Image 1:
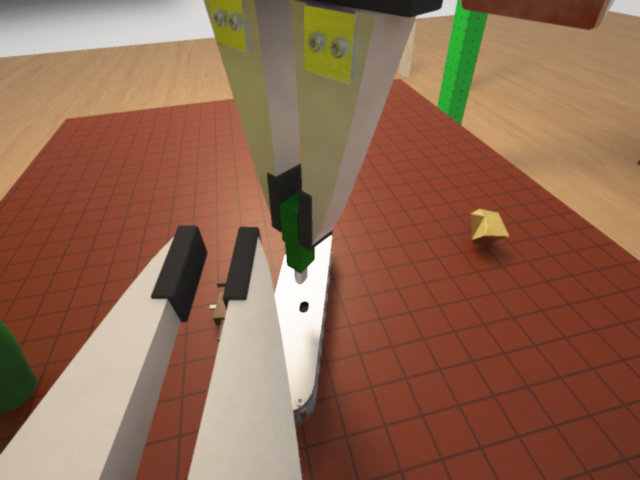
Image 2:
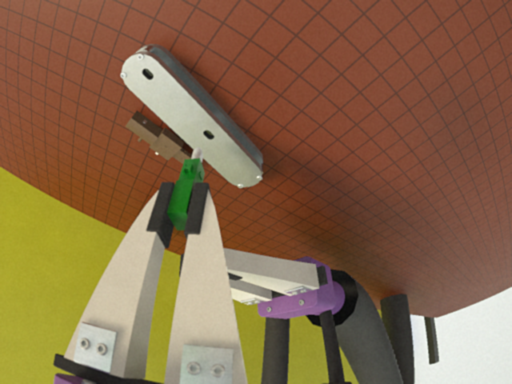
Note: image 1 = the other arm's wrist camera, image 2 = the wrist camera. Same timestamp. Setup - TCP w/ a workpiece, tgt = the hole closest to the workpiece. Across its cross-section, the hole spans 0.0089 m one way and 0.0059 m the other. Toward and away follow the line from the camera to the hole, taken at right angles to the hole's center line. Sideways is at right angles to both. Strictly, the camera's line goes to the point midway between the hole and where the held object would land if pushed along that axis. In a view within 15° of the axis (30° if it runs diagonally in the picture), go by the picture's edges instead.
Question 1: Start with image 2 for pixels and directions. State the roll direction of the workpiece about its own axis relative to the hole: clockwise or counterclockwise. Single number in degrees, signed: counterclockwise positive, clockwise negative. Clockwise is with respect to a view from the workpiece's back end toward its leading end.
-30
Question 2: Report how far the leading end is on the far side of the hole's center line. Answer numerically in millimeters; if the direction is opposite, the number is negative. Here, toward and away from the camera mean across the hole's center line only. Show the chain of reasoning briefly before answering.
Image 2: leading end at (199, 150), hole at (208, 134)
Image 1: leading end at (301, 281), hole at (304, 306)
Let g be the gap along the axis, d the offset away from image 2's camera, and s the offset to the right in image 2
s ≈ -2.6 mm
In image 2 it looks 11.6 mm out along the axis: 0.64 g + 0.77 d + 0.01 s = 11.6
In image 1 it looks 14.1 mm out along the axis: 0.61 g - 0.27 d - 0.75 s = 14.1
Solving: g = 19.4 mm, d = -1.1 mm
So: -1.1
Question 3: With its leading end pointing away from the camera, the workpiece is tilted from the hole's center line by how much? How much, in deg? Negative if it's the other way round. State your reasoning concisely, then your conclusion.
Leading end at (199, 150)
50 mm back along its center line: (182, 214)
If it were straight, that would be at (178, 216)
The difference has a component of 2.4 px towards the camera
At about 1.01 px/mm, that's 2.4 / 1.01 = 2.4 mm
Its back end leans asin(2.4 / 50) = 3° that way, so its leading end points away from the camera
So: 3
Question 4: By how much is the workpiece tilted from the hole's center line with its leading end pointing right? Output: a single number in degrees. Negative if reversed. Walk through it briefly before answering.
Leading end at (199, 150)
50 mm back along its center line: (182, 214)
If it were straight, that would be at (178, 216)
The difference has a component of 3.6 px right
At about 1.95 px/mm, that's 3.6 / 1.95 = 1.8 mm
Its back end leans asin(1.8 / 50) = 2° that way, so its leading end points left
So: -2
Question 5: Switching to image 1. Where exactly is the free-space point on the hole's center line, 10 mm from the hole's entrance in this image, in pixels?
(302, 296)
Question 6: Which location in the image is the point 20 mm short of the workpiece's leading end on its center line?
(300, 255)
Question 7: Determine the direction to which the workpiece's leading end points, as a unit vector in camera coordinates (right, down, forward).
[-0.02, 0.74, 0.68]
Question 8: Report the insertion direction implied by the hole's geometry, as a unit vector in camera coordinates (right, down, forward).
[0.04, 0.74, 0.67]
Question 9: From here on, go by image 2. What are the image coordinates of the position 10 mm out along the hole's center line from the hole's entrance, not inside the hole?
(205, 143)
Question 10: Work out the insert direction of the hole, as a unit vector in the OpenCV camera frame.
[0.07, -0.77, 0.64]
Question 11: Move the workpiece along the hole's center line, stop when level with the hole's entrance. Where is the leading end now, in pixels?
(205, 132)
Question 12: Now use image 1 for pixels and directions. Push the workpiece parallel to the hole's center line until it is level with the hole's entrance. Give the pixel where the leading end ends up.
(303, 302)
